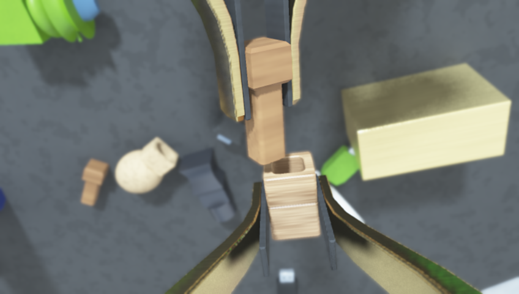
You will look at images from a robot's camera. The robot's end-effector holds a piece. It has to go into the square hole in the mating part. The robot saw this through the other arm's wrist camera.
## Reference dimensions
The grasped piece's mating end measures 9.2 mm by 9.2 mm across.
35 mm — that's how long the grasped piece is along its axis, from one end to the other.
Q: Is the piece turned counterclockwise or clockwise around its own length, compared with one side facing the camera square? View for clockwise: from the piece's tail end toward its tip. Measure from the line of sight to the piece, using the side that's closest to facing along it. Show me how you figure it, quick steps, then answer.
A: Across its tip, its midline runs from (254, 161) to (278, 152)
Square to the camera, that would run from (252, 157) to (281, 155)
So it's rolled about 32° counterclockwise
So: Counterclockwise
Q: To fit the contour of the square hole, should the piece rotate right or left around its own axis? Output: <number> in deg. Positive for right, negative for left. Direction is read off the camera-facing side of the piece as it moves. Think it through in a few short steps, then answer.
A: Across its tip, its midline runs from (254, 161) to (278, 152)
Matched to the square hole, that would run from (252, 157) to (281, 155)
So it's rolled about 34° right
So: -34
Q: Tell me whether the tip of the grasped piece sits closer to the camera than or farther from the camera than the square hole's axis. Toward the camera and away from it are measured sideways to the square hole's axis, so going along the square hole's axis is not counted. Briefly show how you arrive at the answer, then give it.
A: Tip at (266, 156), square hole at (288, 164)
Gap along the axis ≈ 5.3 mm
Pushed straight in, it lands at (268, 171)
Its miss has a component of 4.0 px closer to the camera
Scale that way ≈ 1.52 px/mm
Offset = 4.0 / 1.52 = 2.6 mm
So: Closer
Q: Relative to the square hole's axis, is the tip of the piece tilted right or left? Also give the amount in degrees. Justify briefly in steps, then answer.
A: Tip at (266, 156)
30 mm back along its center line: (259, 60)
If it were straight, that would be at (253, 61)
The difference has a component of 5.9 px right
At about 3.61 px/mm, that's 5.9 / 3.61 = 1.6 mm
Its tail end leans asin(1.6 / 30) = 3° that way, so its tip points left
So: 3 degrees left
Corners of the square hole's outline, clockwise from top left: (271, 158), (302, 155), (305, 170), (272, 174)
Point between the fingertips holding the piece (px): (261, 109)
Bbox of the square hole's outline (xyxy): [271, 155, 305, 174]
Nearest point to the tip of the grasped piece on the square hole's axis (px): (286, 150)
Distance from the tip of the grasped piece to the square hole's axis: 6.9 mm
